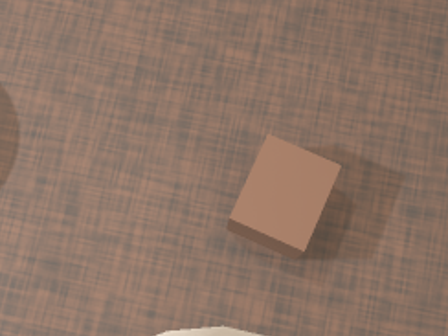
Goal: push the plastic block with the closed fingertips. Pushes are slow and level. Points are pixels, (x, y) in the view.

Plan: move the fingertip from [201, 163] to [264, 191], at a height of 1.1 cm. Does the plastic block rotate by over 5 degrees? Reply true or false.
false
